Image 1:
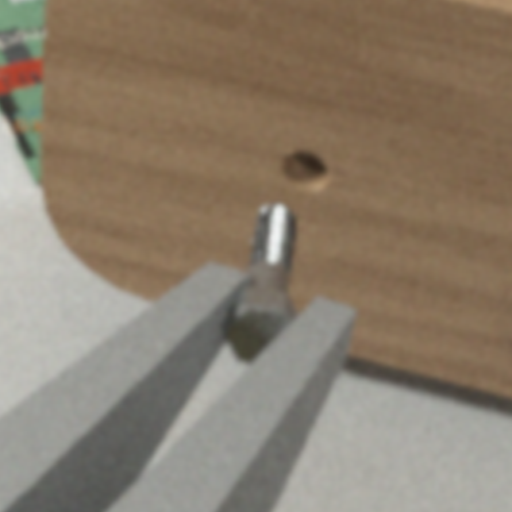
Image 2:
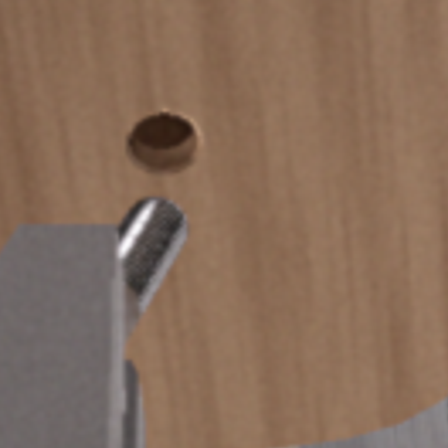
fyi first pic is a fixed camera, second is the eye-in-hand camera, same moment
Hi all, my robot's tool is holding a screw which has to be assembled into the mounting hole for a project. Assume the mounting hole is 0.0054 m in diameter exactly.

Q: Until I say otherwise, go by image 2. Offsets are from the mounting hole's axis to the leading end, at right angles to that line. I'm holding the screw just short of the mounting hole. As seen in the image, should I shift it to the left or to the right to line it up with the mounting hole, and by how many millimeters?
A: To the right, 0.7 mm
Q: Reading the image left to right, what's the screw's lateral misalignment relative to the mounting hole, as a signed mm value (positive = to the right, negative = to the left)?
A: -0.7 mm
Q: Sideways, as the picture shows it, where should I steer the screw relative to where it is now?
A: Further right
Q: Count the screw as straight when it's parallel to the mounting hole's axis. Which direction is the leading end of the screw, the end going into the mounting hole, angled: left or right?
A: right
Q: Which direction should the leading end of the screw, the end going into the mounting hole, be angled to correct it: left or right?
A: left
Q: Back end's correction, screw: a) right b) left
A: a
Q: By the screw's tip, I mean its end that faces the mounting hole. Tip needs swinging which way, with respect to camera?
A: Toward the camera.
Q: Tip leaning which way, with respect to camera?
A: Away from the camera.
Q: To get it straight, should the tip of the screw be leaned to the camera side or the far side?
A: Lean it 11.8° to the camera side.
